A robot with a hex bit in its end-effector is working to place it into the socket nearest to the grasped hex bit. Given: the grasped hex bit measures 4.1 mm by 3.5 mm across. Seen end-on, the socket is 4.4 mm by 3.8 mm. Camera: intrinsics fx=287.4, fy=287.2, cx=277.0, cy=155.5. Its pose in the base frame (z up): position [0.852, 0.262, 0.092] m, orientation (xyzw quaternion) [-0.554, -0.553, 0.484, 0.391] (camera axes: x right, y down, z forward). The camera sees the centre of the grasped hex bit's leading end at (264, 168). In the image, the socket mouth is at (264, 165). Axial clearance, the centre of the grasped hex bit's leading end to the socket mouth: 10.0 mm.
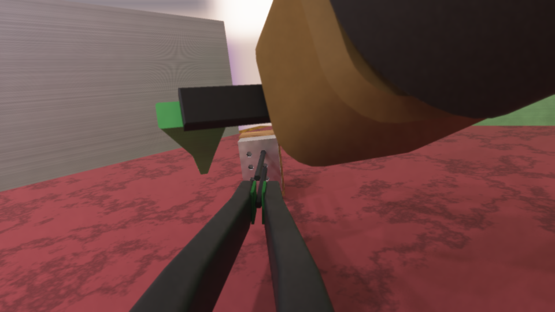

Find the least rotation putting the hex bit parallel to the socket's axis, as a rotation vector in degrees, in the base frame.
[0, 0, 0]

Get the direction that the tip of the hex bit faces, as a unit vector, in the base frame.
[-1.00, -0.08, 0.00]

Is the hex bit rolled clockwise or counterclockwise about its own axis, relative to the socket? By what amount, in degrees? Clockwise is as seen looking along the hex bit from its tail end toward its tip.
Unclear from this view: probably between 42° clockwise and 6° counterclockwise. A closer look or another angle would help.

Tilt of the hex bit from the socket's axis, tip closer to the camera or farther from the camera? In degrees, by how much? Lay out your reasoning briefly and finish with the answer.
If it were straight, the hex bit would be seen about 16° from end-on
It's seen about 16° from end-on
Its tail end leans 16 - 16 = 0°
Answer: 0°
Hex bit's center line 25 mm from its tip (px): (263, 178)
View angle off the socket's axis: 15°
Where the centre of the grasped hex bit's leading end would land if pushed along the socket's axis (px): (265, 165)
